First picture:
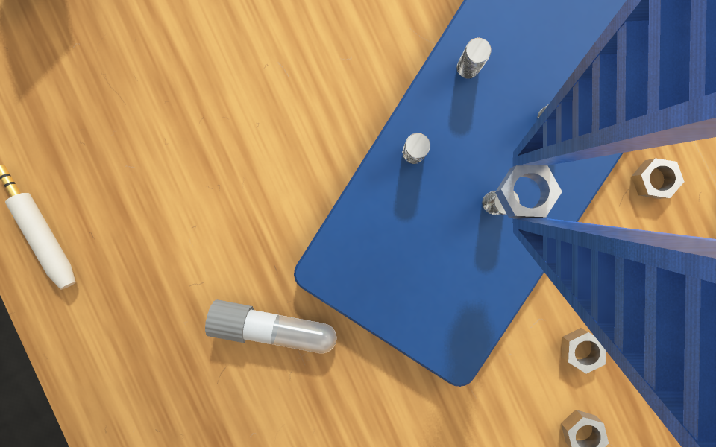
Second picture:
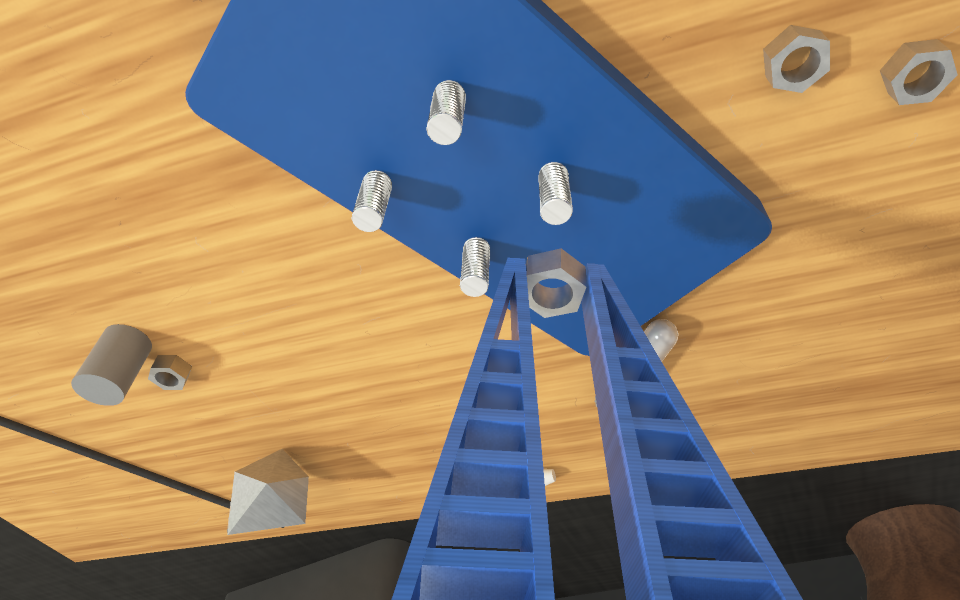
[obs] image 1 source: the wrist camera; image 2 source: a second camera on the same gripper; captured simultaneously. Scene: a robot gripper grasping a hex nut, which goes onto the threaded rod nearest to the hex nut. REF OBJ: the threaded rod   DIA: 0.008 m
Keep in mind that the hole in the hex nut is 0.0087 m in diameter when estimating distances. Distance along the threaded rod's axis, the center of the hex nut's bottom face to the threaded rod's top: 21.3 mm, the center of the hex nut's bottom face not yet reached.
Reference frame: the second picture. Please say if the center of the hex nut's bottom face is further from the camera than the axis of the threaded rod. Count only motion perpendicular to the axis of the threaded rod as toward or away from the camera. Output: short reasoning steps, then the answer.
The second picture: leading end at (553, 273), threaded rod at (556, 212)
The first picture: leading end at (523, 193), threaded rod at (506, 201)
Let g be the gap along the axis, d the offset away from the second picture's camera, and s the offset to the right in the second picture
s ≈ -1.8 mm
In the second picture it looks 13.1 mm out along the axis: 0.58 g + 0.81 d + 0.01 s = 13.1
In the first picture it looks 4.3 mm out along the axis: 0.25 g - 0.95 d + 0.16 s = 4.3
Solving: g = 21.5 mm, d = 0.8 mm
=> Yes
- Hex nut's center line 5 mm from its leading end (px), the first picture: (529, 191)
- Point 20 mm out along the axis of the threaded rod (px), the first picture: (526, 199)
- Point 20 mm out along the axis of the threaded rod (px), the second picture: (561, 265)
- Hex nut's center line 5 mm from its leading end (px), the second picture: (552, 288)
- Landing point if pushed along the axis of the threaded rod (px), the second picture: (549, 216)
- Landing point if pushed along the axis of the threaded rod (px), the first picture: (502, 196)

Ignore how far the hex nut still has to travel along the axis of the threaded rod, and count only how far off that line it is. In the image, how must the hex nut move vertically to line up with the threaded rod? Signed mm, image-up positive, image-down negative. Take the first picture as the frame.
-1.6 mm

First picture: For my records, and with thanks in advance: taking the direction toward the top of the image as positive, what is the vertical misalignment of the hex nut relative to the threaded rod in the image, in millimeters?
+1.6 mm
